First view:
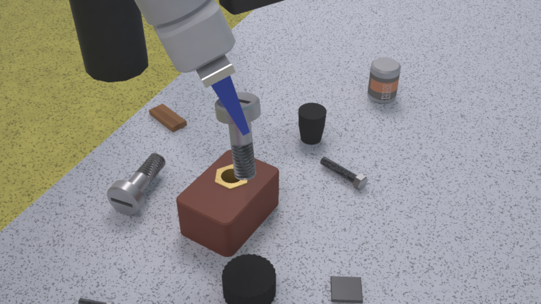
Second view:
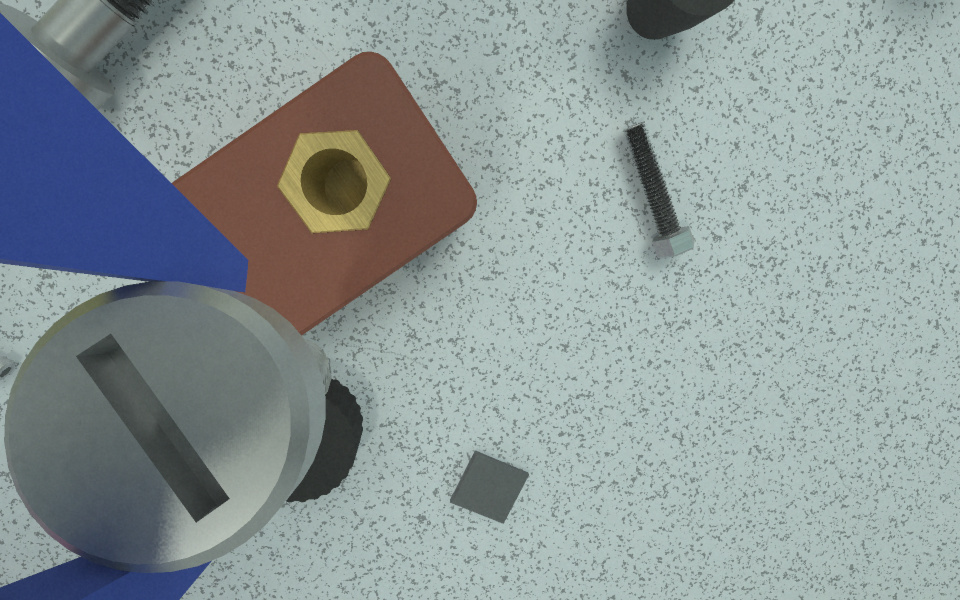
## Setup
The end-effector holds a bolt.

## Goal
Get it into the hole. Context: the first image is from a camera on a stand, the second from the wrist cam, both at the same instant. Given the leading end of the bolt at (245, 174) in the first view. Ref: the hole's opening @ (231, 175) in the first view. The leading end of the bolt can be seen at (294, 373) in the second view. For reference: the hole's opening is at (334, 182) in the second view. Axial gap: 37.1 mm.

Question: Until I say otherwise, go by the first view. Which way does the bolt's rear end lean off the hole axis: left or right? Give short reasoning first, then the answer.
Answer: Tip at (245, 174)
30 mm back along its center line: (241, 137)
If it were straight, that would be at (244, 142)
The difference has a component of 2.7 px left
At about 1.46 px/mm, that's 2.7 / 1.46 = 1.8 mm
Its rear end leans asin(1.8 / 30) = 3° that way, so its tip points right
So: Left
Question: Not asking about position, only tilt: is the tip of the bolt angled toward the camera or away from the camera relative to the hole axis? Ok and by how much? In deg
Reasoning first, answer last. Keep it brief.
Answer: If it were straight, the bolt would be seen about 48° from end-on
It's seen about 59° from end-on
Its rear end leans 59 - 48 = 11° away from the camera, so its tip points toward the camera
So: 11° toward
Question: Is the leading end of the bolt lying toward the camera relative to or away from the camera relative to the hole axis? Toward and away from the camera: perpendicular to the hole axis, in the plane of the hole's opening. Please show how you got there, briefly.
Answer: Tip at (245, 174), hole at (231, 175)
Gap along the axis ≈ 37.1 mm
Pushed straight in, it lands at (246, 211)
Its miss has a component of 36.1 px toward the camera
Scale that way ≈ 0.89 px/mm
Offset = 36.1 / 0.89 = 40.6 mm
So: Toward
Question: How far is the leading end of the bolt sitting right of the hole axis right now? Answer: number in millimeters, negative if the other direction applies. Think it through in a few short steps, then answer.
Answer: Tip at (245, 174), hole at (231, 175)
Gap along the axis ≈ 37.1 mm
Pushed straight in, it lands at (246, 211)
Its miss has a component of 13.2 px right
Scale that way ≈ 1.29 px/mm
Offset = 13.2 / 1.29 = 10.2 mm
So: 10.2
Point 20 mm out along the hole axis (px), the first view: (230, 157)
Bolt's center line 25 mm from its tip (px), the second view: (257, 388)
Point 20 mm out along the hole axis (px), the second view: (319, 177)
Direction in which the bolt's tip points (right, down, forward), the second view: [-0.10, 0.04, 0.99]
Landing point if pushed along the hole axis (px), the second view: (327, 333)
